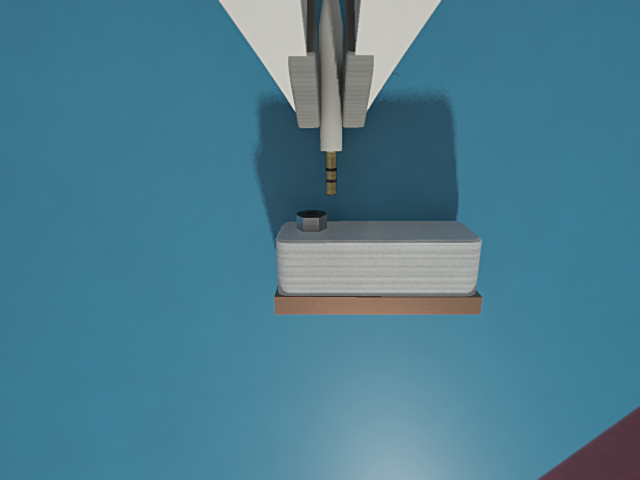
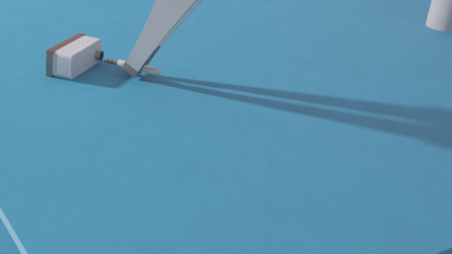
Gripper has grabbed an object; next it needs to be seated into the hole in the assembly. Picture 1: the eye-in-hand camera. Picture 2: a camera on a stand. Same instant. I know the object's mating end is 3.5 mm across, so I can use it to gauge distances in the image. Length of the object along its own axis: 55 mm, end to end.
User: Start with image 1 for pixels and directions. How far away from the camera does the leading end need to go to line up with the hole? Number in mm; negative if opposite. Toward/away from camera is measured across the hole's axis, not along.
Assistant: -1.1
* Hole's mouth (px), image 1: (311, 213)
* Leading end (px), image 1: (331, 194)
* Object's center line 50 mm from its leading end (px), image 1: (330, 20)
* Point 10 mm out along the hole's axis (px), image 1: (310, 182)
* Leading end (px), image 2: (104, 60)
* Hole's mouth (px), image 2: (101, 55)
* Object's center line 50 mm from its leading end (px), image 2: (155, 71)
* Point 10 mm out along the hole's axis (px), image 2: (111, 57)
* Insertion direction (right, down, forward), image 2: [-0.96, -0.22, 0.18]
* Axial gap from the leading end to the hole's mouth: 5.8 mm
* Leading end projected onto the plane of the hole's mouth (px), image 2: (98, 59)
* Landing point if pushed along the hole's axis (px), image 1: (331, 212)
